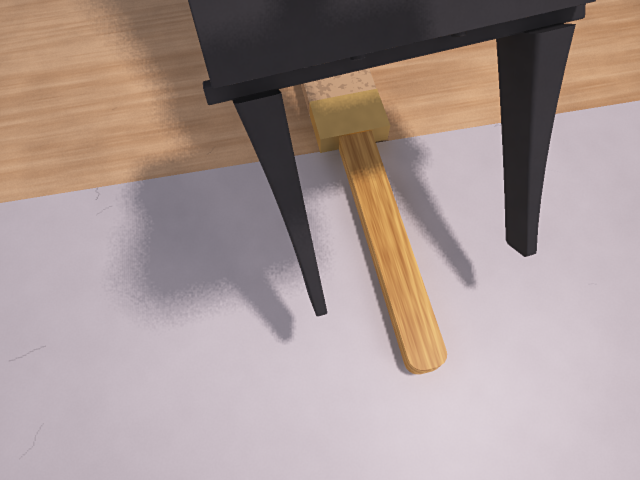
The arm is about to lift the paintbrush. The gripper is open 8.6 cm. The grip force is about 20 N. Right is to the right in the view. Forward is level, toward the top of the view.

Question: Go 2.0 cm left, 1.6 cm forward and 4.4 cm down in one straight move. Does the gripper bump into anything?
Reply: Yes
